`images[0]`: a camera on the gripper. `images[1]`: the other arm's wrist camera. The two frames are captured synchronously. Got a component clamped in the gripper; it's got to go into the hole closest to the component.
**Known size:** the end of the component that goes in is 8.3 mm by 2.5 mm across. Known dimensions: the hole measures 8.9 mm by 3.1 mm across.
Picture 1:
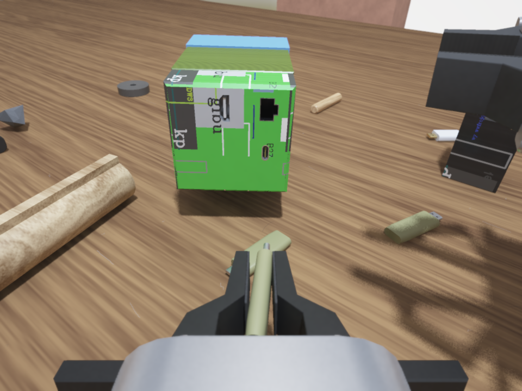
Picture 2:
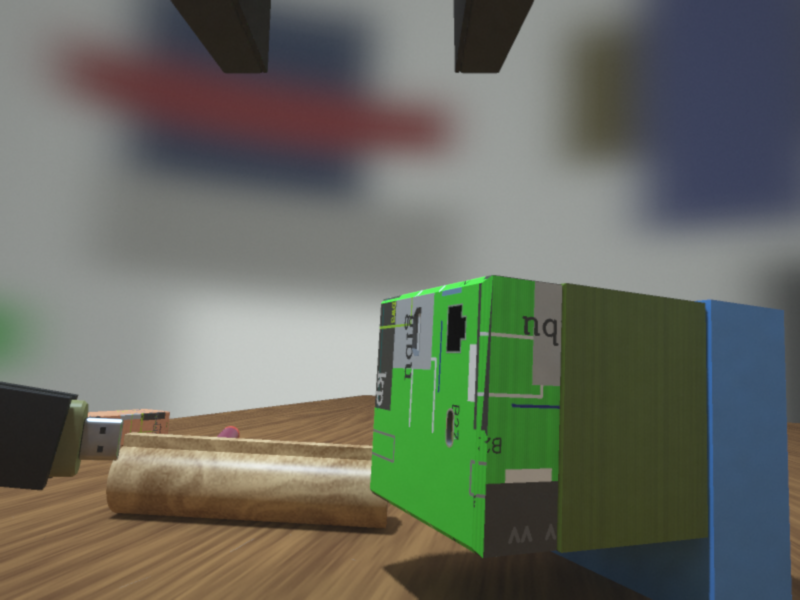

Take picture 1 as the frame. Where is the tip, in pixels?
(266, 250)
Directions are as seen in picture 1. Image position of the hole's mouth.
(265, 152)
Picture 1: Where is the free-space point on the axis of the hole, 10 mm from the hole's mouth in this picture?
(265, 161)
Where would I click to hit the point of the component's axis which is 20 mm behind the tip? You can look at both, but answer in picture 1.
(262, 288)
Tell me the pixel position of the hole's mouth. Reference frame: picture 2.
(449, 427)
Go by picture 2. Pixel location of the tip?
(120, 439)
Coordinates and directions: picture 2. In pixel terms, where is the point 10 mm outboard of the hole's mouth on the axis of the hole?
(415, 427)
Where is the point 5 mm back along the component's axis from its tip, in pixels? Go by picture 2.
(93, 438)
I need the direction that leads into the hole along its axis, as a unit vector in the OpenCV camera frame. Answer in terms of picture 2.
[0.90, 0.10, 0.41]
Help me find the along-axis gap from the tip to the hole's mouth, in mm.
76.8
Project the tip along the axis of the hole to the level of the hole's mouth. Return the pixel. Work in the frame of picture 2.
(449, 439)
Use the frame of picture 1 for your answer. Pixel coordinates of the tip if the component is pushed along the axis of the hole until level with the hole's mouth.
(265, 157)
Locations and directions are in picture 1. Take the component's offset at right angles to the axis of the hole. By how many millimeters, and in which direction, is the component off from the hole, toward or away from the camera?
3.0 mm away from the camera
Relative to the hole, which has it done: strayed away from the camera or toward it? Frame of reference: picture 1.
away
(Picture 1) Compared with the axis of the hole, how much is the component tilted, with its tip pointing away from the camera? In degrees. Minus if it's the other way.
2
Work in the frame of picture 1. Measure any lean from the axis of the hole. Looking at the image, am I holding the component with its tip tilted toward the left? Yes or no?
No
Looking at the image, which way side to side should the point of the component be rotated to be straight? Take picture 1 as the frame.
Left
